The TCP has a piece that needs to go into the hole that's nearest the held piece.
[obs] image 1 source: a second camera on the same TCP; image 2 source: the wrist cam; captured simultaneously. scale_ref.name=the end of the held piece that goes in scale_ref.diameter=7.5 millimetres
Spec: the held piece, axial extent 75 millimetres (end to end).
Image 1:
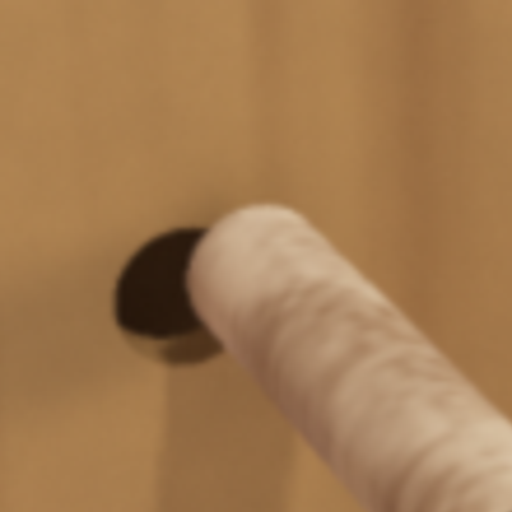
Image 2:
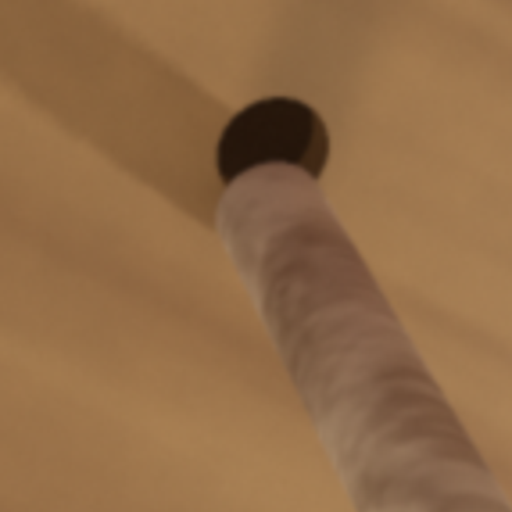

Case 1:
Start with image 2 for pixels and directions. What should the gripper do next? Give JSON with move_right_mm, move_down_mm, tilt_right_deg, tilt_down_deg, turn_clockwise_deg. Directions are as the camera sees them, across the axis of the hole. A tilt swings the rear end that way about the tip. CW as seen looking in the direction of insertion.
{"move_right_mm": 0.4, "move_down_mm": -3.7, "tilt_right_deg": 1, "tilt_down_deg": -2, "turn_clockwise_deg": 0}
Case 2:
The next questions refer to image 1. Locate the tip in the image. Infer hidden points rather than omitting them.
[253, 269]
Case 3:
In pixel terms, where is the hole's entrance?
[185, 297]
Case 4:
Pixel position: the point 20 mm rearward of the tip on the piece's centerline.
[378, 404]
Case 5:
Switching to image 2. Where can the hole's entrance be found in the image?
[272, 151]
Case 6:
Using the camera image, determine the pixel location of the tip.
[268, 210]
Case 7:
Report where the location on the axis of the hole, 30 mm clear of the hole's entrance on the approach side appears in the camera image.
[397, 330]
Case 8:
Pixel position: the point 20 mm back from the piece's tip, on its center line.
[338, 337]
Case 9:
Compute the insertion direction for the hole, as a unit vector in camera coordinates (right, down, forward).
[-0.10, -0.45, 0.89]
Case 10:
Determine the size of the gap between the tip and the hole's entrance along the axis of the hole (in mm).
1
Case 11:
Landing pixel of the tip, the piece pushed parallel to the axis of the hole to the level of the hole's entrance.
[263, 203]
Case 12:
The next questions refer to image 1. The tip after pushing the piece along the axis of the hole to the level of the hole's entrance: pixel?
[246, 261]
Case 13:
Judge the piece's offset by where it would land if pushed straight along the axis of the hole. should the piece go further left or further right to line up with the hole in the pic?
further left
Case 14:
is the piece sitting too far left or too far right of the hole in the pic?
too far right
